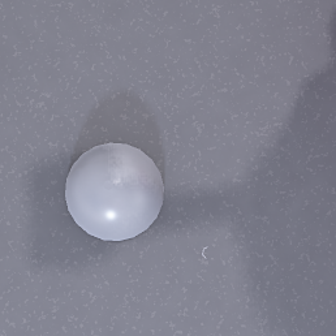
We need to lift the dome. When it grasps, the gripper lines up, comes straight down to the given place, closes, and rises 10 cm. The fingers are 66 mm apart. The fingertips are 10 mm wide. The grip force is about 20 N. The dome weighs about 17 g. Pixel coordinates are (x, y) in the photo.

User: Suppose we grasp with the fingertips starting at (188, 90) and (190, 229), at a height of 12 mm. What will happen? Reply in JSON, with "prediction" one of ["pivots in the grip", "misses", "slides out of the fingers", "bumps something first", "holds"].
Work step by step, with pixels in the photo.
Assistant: Way in: clear.
Between the pads: nothing. They close 11 mm to the side of it.
Answer: {"prediction": "misses"}
